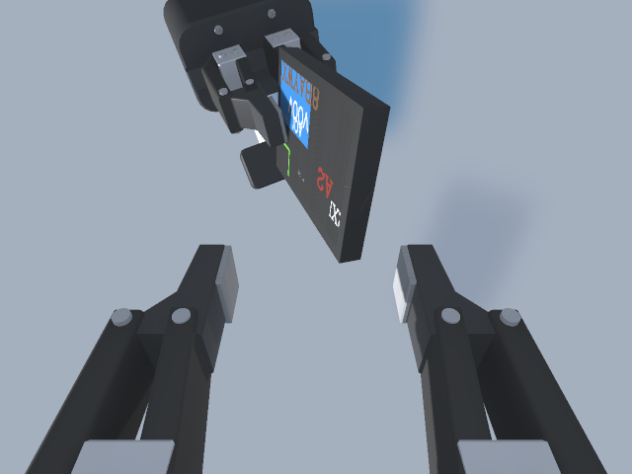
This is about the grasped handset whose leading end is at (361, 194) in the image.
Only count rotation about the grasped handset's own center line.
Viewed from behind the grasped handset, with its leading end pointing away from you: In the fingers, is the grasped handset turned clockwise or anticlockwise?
anticlockwise
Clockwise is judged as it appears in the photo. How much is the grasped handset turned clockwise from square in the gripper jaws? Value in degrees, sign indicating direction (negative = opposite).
17.0
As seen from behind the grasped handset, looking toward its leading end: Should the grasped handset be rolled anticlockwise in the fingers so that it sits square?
no
